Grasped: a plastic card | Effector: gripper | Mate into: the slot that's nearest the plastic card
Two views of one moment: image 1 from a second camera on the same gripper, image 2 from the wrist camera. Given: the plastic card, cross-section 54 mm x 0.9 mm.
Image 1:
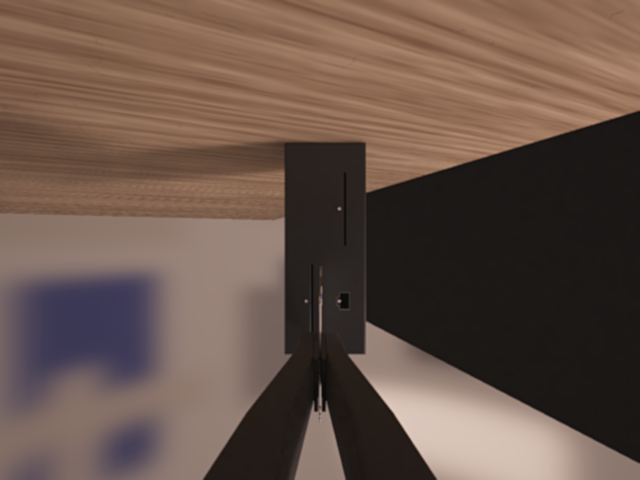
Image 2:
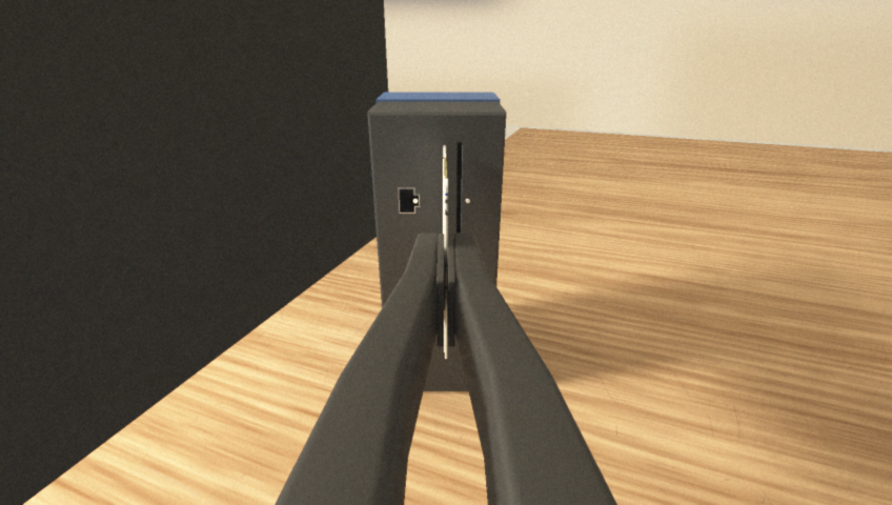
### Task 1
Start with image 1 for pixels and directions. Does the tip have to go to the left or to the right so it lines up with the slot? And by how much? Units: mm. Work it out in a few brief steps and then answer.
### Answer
Tip at [321, 302], slot at [311, 301]
Gap along the axis ≈ 5.3 mm
Pushed straight in, it lands at [321, 300]
Its miss has a component of 9.3 px to the right
Scale that way ≈ 1.33 px/mm
Offset = 9.3 / 1.33 = 7.0 mm
Answer: left, 7.0 mm
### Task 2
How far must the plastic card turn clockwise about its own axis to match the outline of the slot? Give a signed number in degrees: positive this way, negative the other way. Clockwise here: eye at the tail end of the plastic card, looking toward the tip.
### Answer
0
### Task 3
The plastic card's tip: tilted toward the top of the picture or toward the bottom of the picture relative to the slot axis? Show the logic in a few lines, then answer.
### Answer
Tip at [321, 302]
50 mm back along its center line: [320, 330]
If it were straight, that would be at [321, 322]
The difference has a component of 8.1 px toward the bottom of the picture
At about 1.79 px/mm, that's 8.1 / 1.79 = 4.5 mm
Its tail end leans asin(4.5 / 50) = 5° that way, so its tip points toward the top of the picture
Answer: up
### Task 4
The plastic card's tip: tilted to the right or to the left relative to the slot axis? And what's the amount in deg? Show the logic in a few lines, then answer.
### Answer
Tip at [321, 302]
50 mm back along its center line: [320, 330]
If it were straight, that would be at [321, 322]
The difference has a component of 0.9 px to the left
At about 1.79 px/mm, that's 0.9 / 1.79 = 0.5 mm
Its tail end leans asin(0.5 / 50) = 1° that way, so its tip points to the right
Answer: right, 1 degree
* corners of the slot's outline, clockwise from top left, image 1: [310, 264], [313, 264], [313, 337], [310, 337]
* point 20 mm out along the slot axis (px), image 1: [310, 307]
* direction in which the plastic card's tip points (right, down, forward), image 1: [0.01, -0.09, 1.00]
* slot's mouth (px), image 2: [459, 200]
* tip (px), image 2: [444, 204]
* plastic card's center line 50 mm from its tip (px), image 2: [445, 239]
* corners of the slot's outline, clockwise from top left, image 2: [457, 143], [462, 143], [460, 252], [456, 252]
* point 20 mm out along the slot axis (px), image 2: [460, 215]
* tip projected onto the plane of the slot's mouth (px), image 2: [444, 200]
